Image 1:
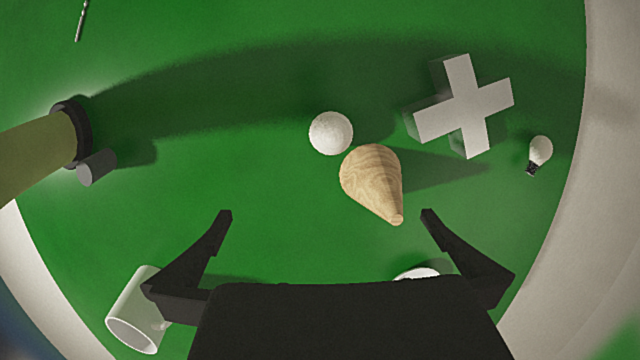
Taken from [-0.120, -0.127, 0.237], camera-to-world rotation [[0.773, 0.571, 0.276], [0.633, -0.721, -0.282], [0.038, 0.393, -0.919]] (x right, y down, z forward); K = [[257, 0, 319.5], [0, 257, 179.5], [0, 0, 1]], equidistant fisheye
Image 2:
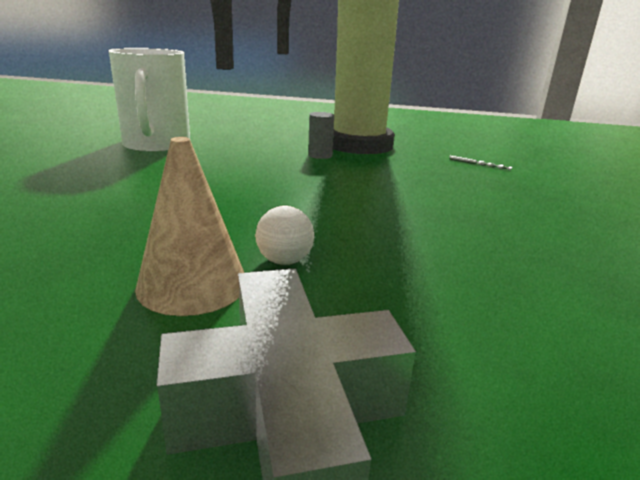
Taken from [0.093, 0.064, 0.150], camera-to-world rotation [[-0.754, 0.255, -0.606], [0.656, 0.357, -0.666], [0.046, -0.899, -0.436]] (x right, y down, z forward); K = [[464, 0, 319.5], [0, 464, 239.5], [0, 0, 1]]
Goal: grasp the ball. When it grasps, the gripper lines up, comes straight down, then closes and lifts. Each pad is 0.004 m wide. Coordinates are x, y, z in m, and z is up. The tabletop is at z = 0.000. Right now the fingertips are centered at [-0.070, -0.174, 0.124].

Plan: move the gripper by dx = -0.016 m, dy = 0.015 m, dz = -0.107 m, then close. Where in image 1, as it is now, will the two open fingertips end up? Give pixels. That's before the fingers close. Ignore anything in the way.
[259, 129] and [373, 130]

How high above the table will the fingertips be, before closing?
0.018 m

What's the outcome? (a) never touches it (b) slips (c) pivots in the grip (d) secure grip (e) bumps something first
d

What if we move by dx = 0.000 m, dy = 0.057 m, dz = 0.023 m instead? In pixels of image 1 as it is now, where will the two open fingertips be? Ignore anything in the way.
[295, 141] and [515, 150]

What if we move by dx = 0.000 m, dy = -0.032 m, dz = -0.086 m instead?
[240, 188] and [356, 188]
